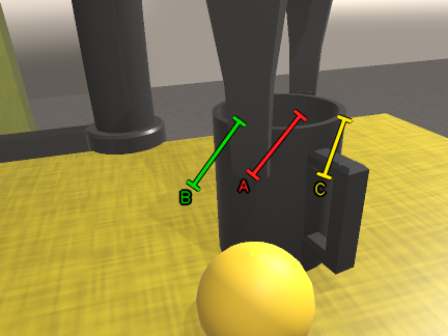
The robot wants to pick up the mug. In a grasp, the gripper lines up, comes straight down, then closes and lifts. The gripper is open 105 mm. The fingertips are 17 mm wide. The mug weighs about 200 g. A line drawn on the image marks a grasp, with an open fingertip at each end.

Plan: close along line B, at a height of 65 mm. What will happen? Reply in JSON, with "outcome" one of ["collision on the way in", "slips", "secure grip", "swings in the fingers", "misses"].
{"outcome": "slips"}
